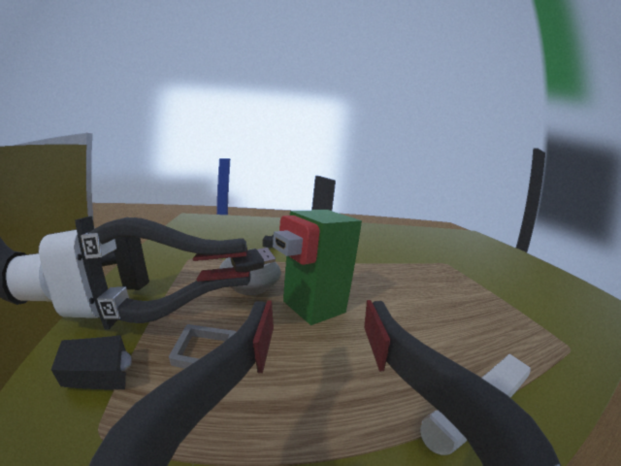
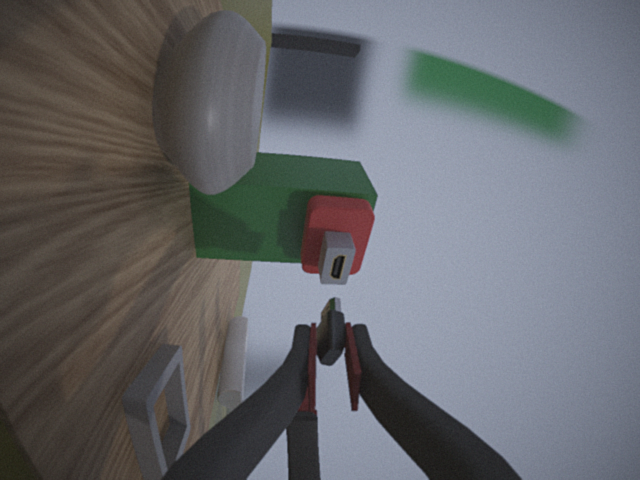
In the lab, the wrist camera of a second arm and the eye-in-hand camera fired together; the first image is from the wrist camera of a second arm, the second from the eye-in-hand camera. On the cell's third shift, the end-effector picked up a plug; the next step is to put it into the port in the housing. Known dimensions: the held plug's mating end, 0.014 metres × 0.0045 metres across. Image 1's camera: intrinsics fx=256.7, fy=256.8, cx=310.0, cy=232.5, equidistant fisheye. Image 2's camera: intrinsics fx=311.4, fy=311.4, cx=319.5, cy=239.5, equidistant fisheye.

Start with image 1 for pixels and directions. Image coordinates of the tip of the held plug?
[271, 255]

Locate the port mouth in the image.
[280, 243]

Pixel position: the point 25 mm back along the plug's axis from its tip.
[237, 262]

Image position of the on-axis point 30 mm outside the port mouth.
[244, 247]

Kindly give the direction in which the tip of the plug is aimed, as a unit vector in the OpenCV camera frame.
[0.83, -0.17, 0.53]

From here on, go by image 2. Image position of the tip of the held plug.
[329, 306]

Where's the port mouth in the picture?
[337, 267]

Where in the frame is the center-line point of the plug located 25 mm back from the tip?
[330, 351]

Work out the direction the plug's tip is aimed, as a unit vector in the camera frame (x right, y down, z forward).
[0.00, -0.55, 0.83]

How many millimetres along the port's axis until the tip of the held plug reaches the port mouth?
14.0 mm

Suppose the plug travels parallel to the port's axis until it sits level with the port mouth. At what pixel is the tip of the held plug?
[325, 285]

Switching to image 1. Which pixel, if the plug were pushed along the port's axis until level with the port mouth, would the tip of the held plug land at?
[288, 252]

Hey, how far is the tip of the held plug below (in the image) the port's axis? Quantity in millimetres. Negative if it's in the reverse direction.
7.7

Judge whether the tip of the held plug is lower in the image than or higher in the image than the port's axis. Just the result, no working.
lower

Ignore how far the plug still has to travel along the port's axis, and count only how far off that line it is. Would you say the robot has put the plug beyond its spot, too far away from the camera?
No

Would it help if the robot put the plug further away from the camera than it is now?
Yes

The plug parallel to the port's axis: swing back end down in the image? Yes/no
no

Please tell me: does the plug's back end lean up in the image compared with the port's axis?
no

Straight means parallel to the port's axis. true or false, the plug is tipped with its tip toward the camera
true

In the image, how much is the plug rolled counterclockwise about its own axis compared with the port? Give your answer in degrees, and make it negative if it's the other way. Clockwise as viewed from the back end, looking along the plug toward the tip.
-15

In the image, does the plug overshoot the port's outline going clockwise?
Yes.

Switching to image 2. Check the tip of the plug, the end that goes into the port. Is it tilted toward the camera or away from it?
Away from it
